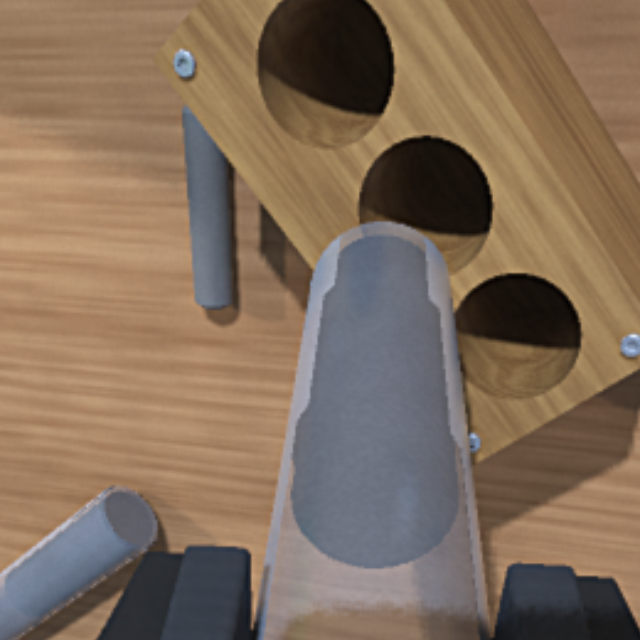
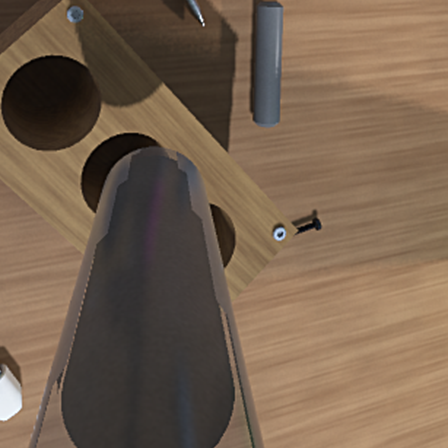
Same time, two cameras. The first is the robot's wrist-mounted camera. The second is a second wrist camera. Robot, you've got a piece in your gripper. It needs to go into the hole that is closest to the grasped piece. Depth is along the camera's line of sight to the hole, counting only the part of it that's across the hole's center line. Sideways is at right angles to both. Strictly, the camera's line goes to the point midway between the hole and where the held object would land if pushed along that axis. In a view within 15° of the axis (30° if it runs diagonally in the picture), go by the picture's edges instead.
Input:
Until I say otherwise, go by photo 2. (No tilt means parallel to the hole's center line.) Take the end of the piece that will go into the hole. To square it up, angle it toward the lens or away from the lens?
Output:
Toward the lens
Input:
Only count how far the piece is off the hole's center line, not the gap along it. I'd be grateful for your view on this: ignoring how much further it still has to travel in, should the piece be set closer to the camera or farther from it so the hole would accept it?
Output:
farther
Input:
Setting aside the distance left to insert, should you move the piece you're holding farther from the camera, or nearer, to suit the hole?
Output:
Farther
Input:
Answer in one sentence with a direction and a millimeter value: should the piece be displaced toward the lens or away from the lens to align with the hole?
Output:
It should be displaced 4.9 mm away from the lens.
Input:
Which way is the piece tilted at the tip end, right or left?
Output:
Right
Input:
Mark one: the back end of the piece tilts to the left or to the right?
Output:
left
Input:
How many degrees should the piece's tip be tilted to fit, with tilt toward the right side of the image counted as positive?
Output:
-11.7°
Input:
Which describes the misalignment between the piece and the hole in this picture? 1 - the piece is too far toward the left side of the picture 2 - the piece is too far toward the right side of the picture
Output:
2
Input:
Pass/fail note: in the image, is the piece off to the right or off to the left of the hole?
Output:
Off to the right
